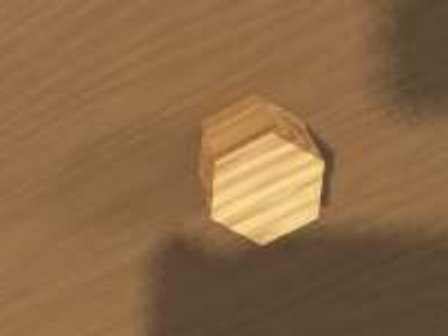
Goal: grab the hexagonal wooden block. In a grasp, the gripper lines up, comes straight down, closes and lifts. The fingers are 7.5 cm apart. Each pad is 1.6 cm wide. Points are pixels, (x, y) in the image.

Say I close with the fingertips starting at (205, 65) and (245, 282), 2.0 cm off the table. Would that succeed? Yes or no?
Yes
